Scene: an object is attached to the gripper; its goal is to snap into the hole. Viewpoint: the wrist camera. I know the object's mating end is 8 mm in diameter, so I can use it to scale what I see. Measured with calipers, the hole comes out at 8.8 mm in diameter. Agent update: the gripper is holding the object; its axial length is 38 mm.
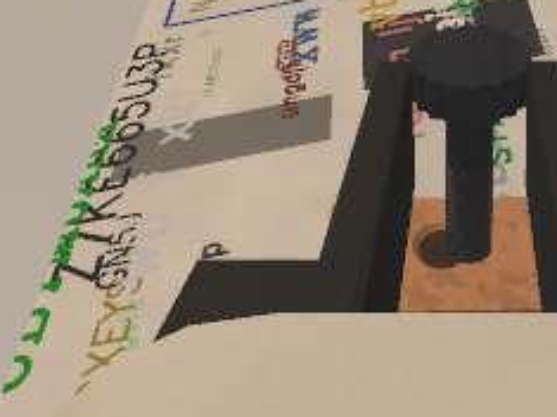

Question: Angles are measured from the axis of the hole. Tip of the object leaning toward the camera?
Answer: Yes
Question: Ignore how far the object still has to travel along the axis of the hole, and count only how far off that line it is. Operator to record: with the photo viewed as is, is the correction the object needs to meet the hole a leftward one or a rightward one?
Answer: Leftward
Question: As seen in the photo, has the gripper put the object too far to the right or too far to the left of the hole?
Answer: It has put it too far to the right.
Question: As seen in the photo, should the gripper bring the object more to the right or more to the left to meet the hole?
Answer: It should bring it more to the left.
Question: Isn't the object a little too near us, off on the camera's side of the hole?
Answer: Yes
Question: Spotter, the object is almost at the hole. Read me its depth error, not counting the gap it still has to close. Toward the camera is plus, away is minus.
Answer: +5.1 mm
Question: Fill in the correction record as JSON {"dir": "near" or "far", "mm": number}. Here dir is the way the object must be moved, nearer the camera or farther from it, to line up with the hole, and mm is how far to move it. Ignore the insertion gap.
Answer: {"dir": "far", "mm": 5.1}
